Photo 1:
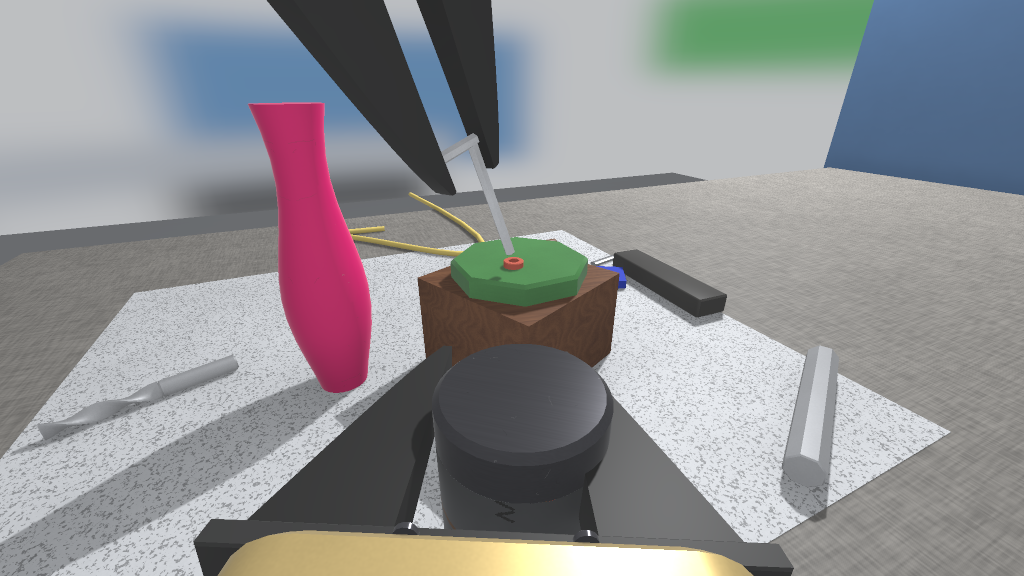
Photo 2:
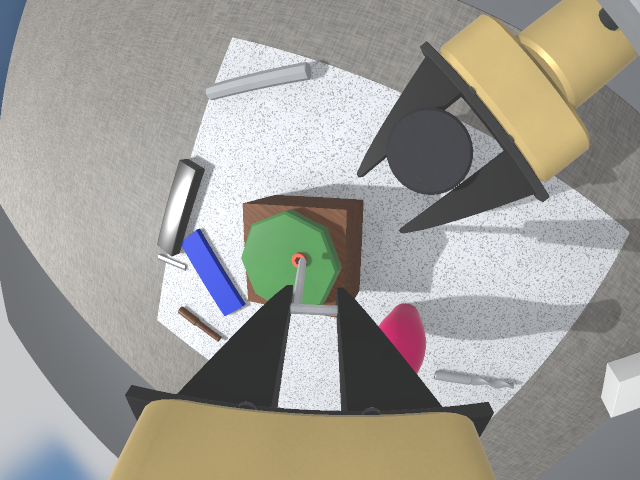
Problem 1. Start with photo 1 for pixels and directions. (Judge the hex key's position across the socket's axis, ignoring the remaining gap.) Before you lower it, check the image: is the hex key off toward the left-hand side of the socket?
Yes

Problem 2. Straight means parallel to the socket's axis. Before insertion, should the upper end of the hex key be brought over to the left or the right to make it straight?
right

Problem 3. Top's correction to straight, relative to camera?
11° away from the camera.

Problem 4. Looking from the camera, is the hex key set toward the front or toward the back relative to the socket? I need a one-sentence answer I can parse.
It is set toward the front.

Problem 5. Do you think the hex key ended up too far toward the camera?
Yes

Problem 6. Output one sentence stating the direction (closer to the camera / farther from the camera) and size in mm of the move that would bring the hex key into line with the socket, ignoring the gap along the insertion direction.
Move it 6.1 mm farther from the camera.
